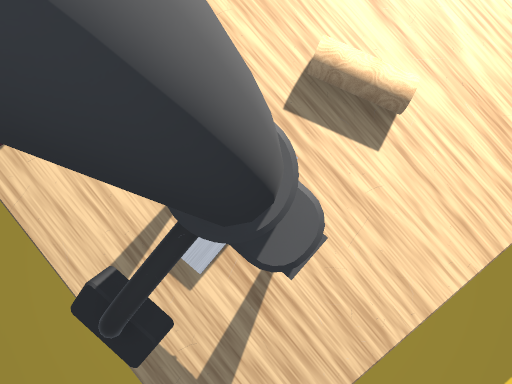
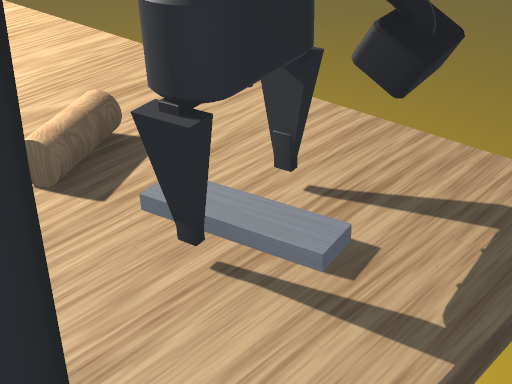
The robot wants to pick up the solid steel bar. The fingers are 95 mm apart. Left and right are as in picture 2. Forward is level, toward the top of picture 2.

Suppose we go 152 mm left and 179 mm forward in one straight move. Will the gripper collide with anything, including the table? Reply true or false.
true
